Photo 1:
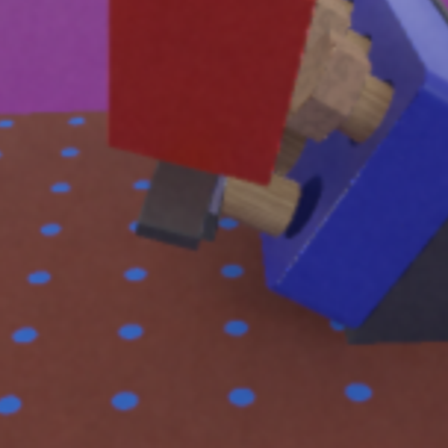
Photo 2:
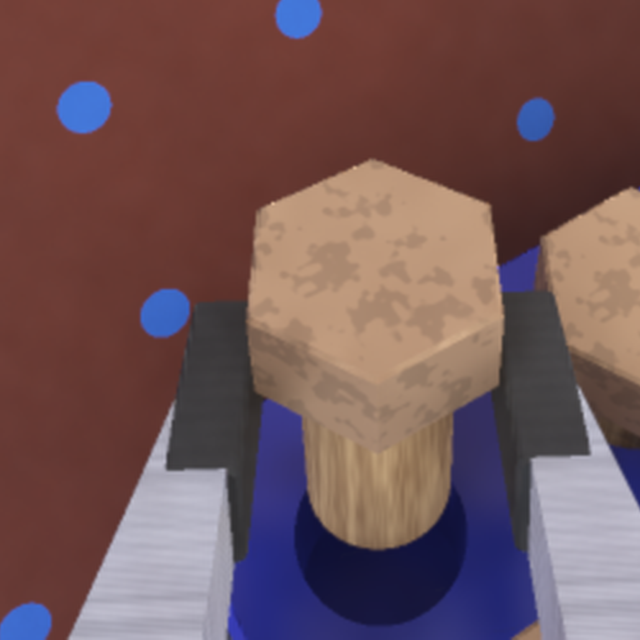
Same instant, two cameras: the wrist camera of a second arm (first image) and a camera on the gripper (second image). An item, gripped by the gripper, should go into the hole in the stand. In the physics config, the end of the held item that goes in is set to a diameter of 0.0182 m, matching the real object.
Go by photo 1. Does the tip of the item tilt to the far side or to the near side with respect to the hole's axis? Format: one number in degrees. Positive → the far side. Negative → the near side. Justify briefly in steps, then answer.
If it were straight, the item would be seen about 71° from end-on
It's seen about 78° from end-on
Its back end leans 78 - 71 = 7° to the far side, so its tip points to the near side
Answer: -7
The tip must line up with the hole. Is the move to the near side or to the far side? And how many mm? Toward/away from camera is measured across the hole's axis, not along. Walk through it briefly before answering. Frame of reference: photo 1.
Photo 1: tip at [286, 210], hole at [302, 206]
Photo 2: tip at [378, 477], hole at [380, 530]
Let g be the gap along the axis, d the offset away from photo 1's camera, and s the offset downward in photo 1
s ≈ 3.4 mm
In photo 1 it looks 3.8 mm out along the axis: 0.94 g + 0.33 d = 3.8
In photo 2 it looks 6.0 mm out along the axis: 0.35 g + 0.74 d + 0.57 s = 6.0
Solving: g = 2.5 mm, d = 4.3 mm
Answer: near side, 4.3 mm
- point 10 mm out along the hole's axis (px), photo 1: [275, 192]
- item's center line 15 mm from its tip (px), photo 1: [242, 192]
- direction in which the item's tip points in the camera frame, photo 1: [0.92, 0.37, 0.16]
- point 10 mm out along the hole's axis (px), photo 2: [380, 497]
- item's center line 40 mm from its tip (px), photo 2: [374, 268]
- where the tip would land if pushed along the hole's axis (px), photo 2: [379, 485]
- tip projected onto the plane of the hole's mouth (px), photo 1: [293, 214]
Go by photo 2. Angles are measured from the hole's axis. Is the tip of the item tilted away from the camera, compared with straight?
No
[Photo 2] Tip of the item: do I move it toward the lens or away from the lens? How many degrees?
Away from the lens, 8°
